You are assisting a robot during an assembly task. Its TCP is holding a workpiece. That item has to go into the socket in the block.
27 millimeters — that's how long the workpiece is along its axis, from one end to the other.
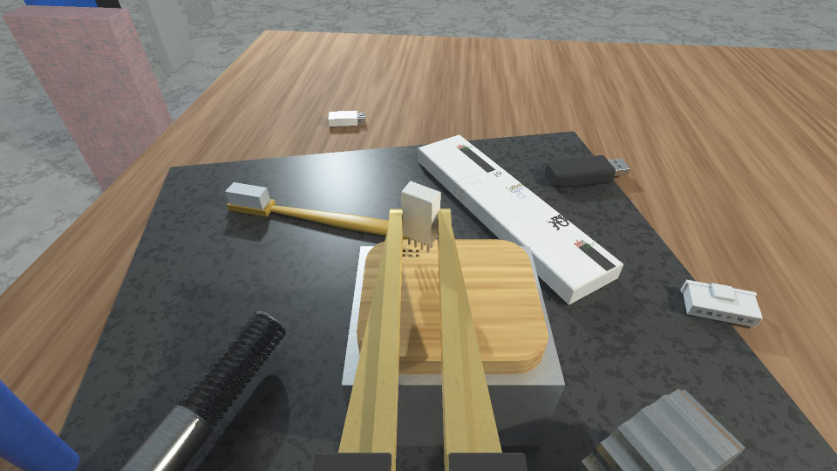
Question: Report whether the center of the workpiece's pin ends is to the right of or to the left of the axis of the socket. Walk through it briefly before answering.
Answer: Lower end at (420, 245), socket at (407, 253)
Gap along the axis ≈ 4.0 mm
Pushed straight in, it lands at (420, 253)
Its miss has a component of 13.4 px to the right
Scale that way ≈ 2.73 px/mm
Offset = 13.4 / 2.73 = 4.9 mm
So: right
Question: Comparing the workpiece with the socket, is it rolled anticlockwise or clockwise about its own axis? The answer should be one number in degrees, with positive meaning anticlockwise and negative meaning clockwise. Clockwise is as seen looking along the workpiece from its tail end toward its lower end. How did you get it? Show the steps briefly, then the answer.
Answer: Across its lower end, its midline runs from (410, 241) to (430, 249)
Matched to the socket, that would run from (408, 245) to (432, 245)
So it's rolled about 28° clockwise
So: -28
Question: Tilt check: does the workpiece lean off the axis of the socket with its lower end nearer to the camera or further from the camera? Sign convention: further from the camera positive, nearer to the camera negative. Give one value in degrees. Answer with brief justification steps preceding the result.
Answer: Lower end at (420, 245)
20 mm back along its center line: (420, 206)
If it were straight, that would be at (420, 202)
The difference has a component of 3.8 px nearer to the camera
At about 1.91 px/mm, that's 3.8 / 1.91 = 2.0 mm
Its tail end leans asin(2.0 / 20) = 6° that way, so its lower end points further from the camera
So: +6
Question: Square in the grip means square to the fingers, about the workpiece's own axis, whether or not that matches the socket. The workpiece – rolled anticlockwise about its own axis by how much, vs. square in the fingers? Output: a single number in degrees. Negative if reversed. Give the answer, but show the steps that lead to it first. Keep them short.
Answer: Across its lower end, its midline runs from (410, 241) to (430, 249)
Square in the fingers, that would run from (408, 245) to (432, 245)
So it's rolled about 28° clockwise
So: -28
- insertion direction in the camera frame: [0.00, 0.74, 0.67]
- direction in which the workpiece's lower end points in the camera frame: [-0.01, 0.67, 0.74]
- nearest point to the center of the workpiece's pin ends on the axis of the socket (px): (406, 245)
